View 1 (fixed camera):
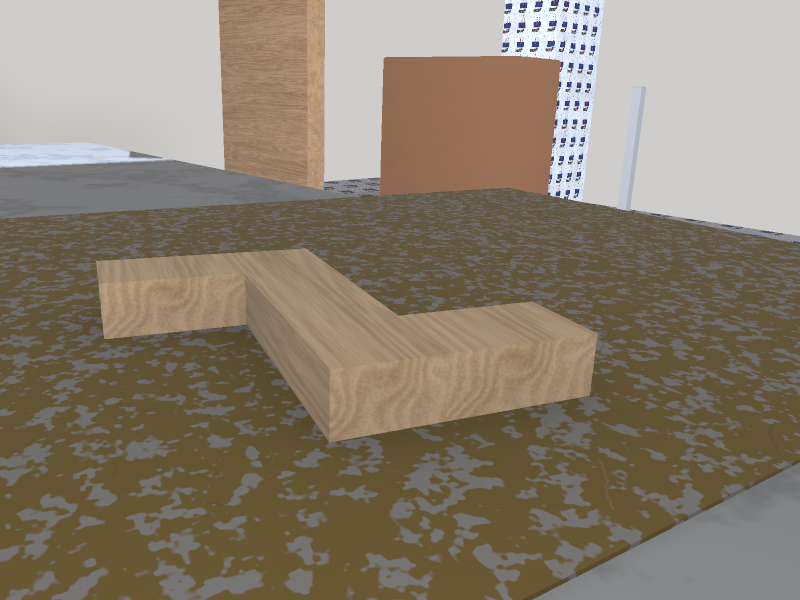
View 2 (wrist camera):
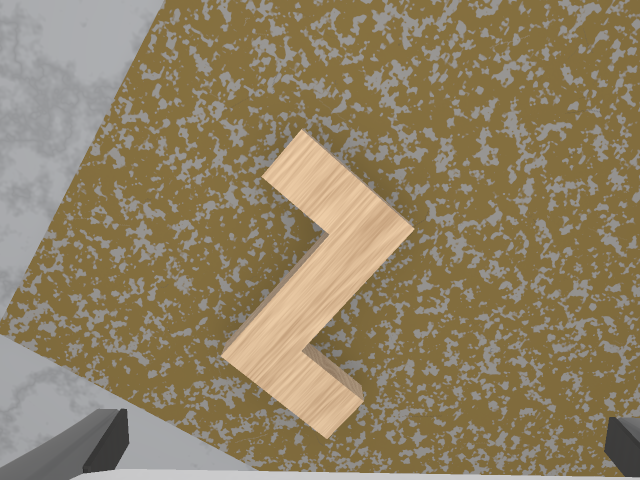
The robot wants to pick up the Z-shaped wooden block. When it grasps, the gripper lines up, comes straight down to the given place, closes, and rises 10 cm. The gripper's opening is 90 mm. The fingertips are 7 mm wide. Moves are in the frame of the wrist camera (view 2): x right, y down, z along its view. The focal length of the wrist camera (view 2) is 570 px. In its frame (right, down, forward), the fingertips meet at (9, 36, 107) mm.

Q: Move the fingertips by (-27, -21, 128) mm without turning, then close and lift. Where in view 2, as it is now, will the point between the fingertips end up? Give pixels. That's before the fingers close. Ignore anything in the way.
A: (277, 274)

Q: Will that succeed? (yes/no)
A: yes

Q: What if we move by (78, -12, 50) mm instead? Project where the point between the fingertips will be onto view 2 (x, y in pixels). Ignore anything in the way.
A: (635, 327)

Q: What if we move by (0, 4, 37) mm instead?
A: (355, 398)

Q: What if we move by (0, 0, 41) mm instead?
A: (354, 377)
